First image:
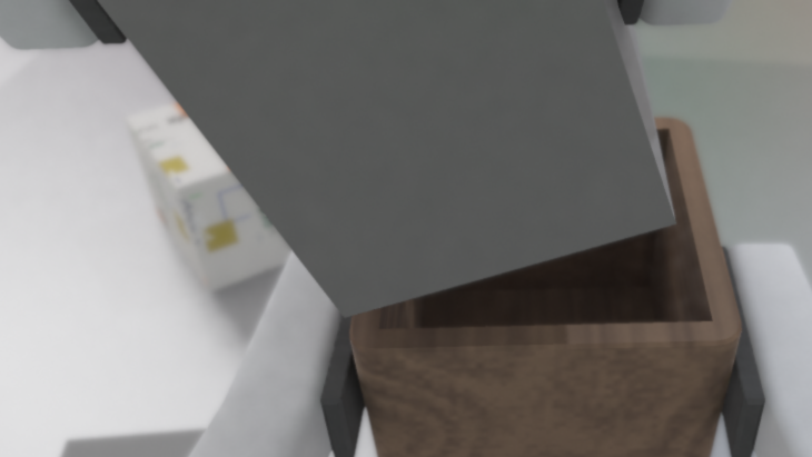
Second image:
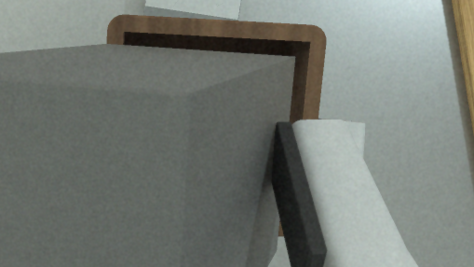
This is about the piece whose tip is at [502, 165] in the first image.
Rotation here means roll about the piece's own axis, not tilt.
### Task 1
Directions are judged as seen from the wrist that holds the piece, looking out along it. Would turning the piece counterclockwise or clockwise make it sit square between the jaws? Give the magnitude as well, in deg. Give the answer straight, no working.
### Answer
counterclockwise, 4°
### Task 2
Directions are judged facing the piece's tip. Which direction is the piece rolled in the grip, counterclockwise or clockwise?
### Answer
counterclockwise
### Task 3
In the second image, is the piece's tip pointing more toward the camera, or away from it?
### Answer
away
